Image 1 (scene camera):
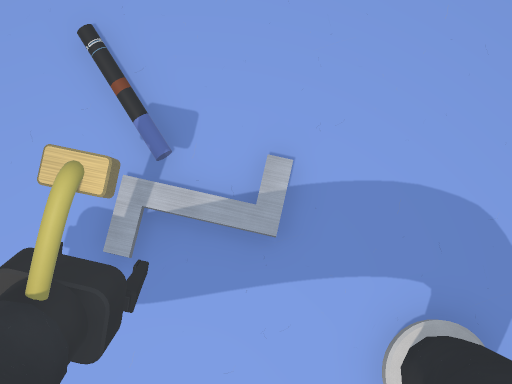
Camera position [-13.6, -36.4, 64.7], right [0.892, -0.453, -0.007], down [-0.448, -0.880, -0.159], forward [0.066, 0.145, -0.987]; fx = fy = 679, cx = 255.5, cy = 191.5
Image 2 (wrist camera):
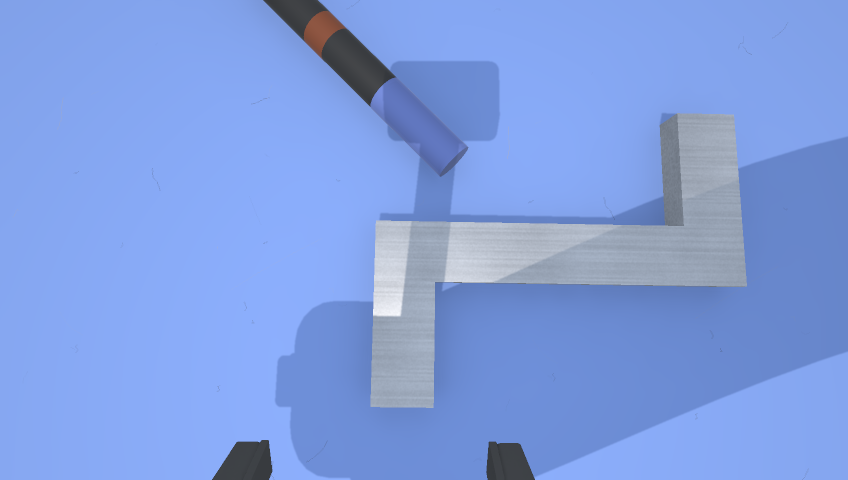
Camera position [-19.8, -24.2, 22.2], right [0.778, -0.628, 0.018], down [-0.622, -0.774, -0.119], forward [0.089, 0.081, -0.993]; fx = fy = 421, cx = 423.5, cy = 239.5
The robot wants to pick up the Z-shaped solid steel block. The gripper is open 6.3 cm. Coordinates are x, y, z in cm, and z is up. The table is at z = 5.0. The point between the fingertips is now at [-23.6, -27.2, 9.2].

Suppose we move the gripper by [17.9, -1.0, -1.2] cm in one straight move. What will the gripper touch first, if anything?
Nothing
